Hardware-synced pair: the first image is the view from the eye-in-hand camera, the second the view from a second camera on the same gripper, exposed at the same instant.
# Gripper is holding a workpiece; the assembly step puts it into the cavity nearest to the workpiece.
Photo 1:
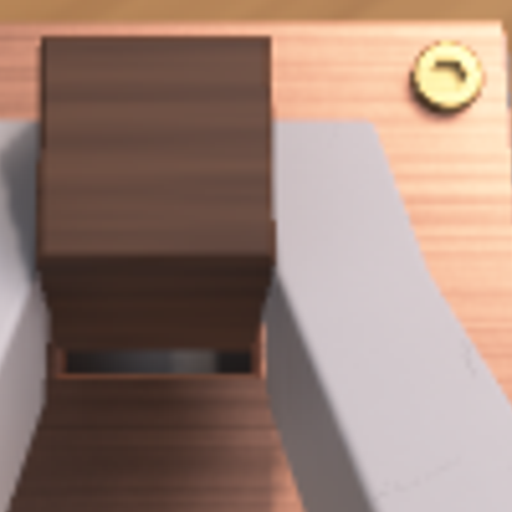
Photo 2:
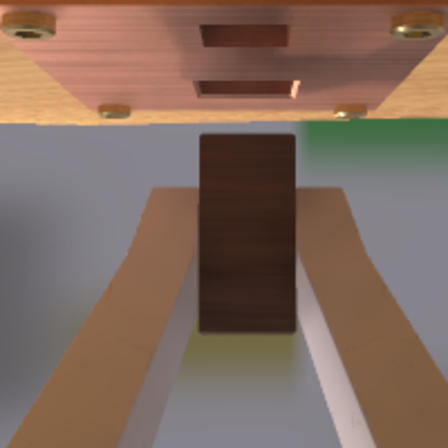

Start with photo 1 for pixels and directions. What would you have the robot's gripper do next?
It's lined up and straight, so push it straight in.

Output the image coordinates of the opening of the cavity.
(157, 276)

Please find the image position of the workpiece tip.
(155, 256)

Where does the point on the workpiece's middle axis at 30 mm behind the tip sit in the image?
(155, 156)

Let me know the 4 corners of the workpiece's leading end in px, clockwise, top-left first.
(67, 170), (243, 170), (245, 345), (65, 345)

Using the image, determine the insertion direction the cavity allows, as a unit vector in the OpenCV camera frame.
[0.00, 0.34, 0.94]

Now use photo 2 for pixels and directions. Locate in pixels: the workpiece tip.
(247, 138)

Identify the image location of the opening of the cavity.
(246, 90)

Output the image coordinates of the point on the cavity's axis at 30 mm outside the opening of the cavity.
(246, 262)

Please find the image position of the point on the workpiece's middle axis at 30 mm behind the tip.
(247, 313)

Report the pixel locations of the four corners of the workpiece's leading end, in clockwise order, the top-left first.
(202, 133), (291, 133), (287, 143), (206, 143)

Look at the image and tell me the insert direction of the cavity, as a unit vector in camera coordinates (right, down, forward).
[0.00, -0.99, 0.12]

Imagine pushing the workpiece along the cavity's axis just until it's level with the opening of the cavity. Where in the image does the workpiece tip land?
(247, 89)

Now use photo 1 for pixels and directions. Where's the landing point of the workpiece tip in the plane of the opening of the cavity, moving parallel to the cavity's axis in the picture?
(155, 279)
